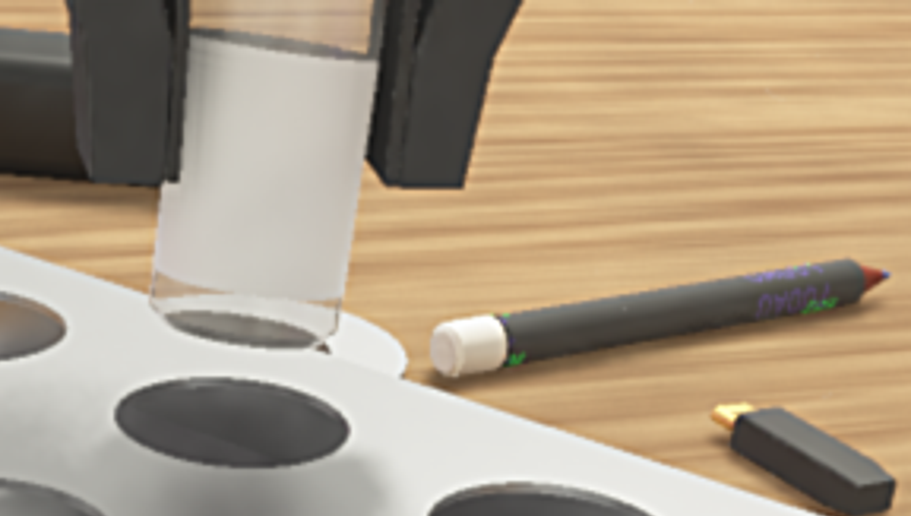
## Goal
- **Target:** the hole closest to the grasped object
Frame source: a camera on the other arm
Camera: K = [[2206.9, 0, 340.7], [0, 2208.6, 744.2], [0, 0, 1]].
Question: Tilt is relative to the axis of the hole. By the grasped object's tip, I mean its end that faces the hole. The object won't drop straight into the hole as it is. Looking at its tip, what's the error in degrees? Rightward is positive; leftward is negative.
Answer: -3°
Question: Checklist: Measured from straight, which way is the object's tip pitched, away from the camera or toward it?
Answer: The tip is pitched 8° toward the camera.
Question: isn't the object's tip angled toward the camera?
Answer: yes
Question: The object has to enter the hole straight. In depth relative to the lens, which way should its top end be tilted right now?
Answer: Toward the lens
